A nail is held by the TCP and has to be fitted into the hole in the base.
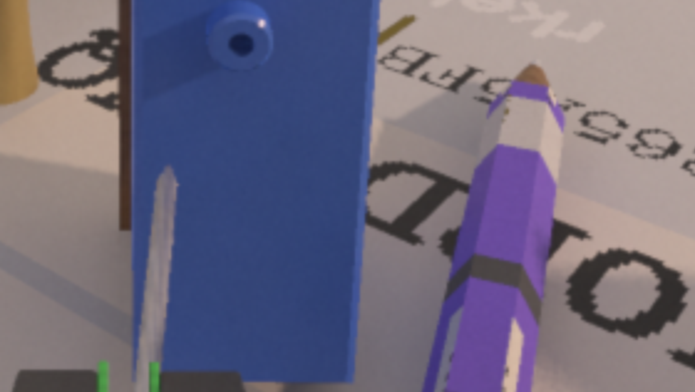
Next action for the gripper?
Swing the nail's tail end 5 degrees right and 2 degrees to the near side, pivoting on its tip. Shift the nail 7.7 mm right and 10.8 mm to the near side. Then push it straight in.
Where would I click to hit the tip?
(168, 165)
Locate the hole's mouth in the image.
(241, 45)
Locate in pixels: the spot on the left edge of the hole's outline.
(228, 46)
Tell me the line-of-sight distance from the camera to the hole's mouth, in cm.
11.2 cm
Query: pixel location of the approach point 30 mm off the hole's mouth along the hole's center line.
(281, 258)
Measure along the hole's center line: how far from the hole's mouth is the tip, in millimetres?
1.1 mm
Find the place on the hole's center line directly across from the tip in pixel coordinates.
(242, 51)
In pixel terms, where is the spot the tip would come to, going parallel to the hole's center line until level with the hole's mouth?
(168, 159)
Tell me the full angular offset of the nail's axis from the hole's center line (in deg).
6 degrees
